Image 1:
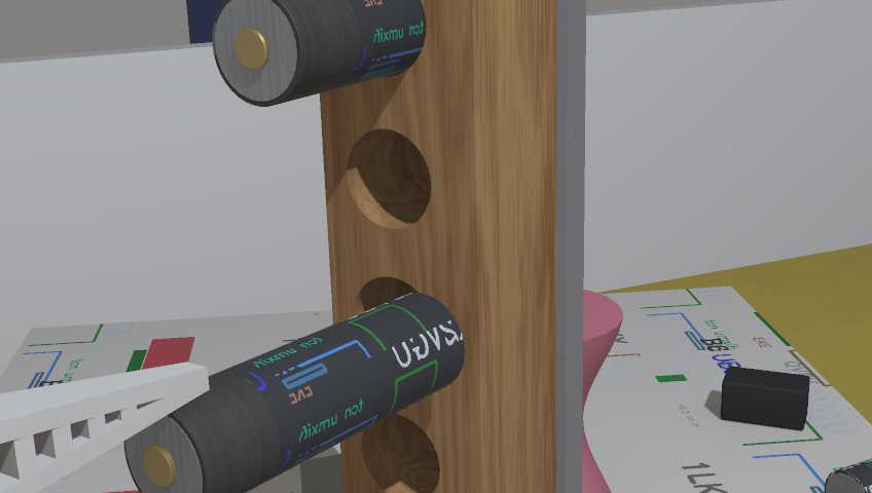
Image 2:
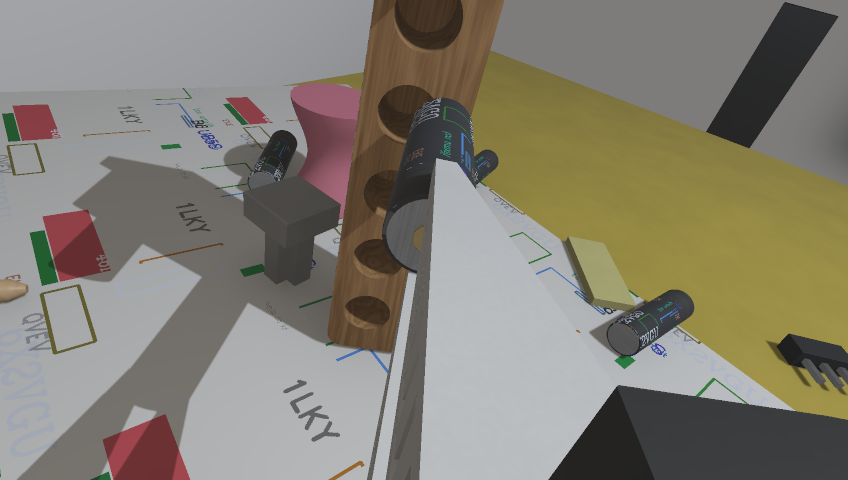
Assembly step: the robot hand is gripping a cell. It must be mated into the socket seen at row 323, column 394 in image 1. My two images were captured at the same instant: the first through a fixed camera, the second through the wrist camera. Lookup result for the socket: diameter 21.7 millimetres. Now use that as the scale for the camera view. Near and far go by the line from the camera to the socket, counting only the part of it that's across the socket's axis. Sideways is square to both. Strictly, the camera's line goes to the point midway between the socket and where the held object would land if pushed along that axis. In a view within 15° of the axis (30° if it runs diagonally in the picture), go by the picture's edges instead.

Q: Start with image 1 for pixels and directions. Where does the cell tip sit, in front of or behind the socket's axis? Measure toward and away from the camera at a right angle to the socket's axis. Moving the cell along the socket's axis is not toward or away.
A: In front
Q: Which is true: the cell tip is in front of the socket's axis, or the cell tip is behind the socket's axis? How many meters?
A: In front, 0.0102 m
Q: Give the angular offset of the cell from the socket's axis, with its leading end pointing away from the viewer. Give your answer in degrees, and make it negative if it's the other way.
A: -3
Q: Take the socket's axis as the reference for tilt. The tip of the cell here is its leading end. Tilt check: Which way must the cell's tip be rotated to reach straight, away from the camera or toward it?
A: The tip must be rotated 3° away from the camera.
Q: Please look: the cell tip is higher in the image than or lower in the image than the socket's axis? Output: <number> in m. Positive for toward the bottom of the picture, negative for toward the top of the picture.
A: 0.0064
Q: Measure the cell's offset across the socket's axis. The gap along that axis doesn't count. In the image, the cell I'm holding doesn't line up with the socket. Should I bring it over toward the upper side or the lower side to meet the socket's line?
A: upper
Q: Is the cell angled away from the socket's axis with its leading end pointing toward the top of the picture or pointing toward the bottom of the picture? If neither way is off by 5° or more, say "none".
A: none
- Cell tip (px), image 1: [425, 340]
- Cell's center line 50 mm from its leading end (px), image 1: [251, 422]
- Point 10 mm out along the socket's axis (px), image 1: [367, 339]
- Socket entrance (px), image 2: [407, 116]
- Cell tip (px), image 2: [441, 128]
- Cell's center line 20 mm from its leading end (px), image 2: [439, 150]
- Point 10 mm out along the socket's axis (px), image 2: [406, 126]
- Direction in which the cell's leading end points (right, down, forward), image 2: [0.07, -0.54, 0.84]
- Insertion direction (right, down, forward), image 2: [0.00, -0.58, 0.81]
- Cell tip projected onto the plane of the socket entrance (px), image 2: [441, 121]
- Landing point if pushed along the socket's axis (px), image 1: [440, 331]
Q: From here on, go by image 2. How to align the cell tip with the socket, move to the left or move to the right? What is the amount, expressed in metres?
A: Left, 0.0118 m
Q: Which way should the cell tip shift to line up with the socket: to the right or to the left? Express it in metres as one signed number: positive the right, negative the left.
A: -0.0118
